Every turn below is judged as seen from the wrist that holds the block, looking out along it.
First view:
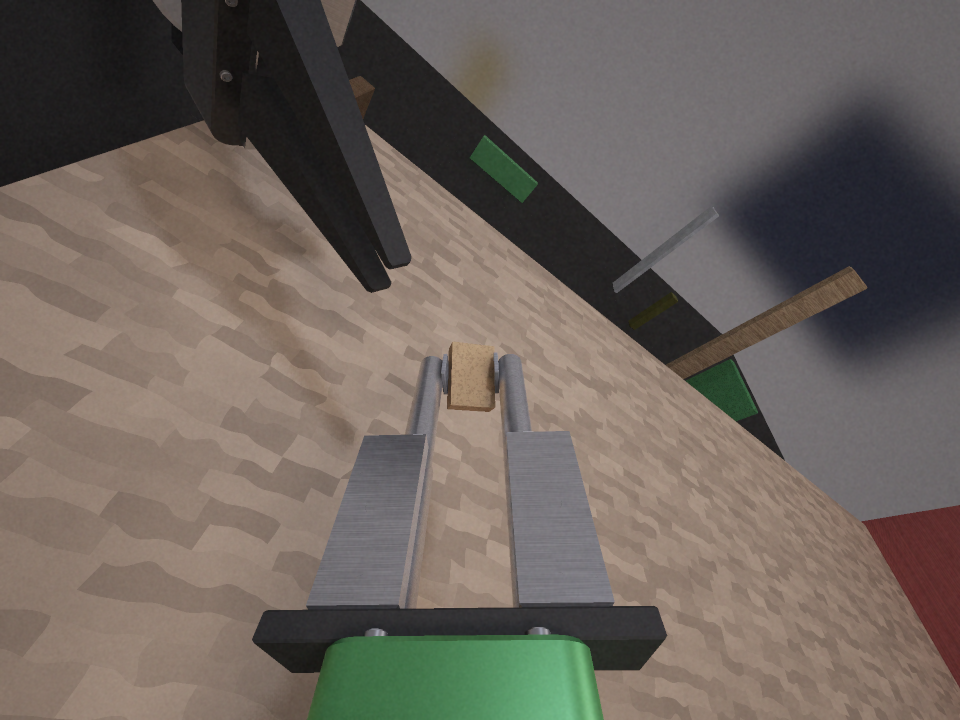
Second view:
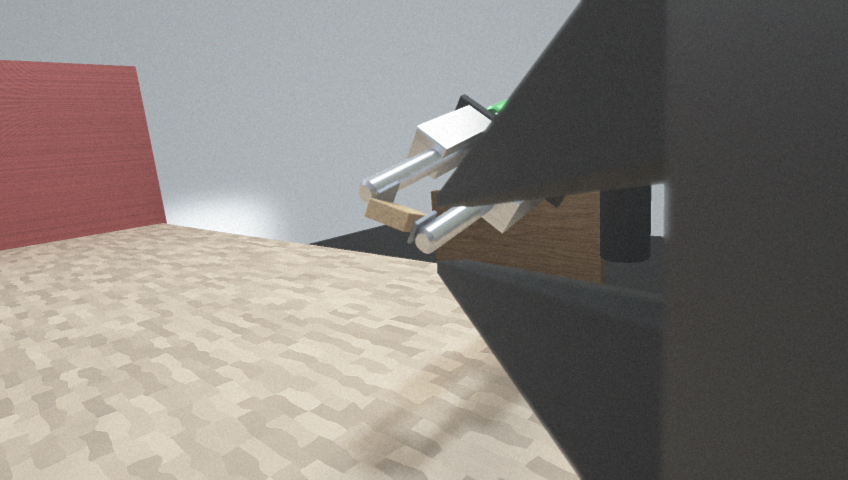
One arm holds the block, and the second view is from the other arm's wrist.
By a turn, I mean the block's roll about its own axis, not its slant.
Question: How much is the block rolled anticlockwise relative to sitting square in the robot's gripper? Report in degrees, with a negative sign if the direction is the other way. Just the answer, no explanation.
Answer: -18
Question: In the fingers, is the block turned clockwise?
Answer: Yes
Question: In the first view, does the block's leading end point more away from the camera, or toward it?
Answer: Away
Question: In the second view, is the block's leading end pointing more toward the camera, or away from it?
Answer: Toward
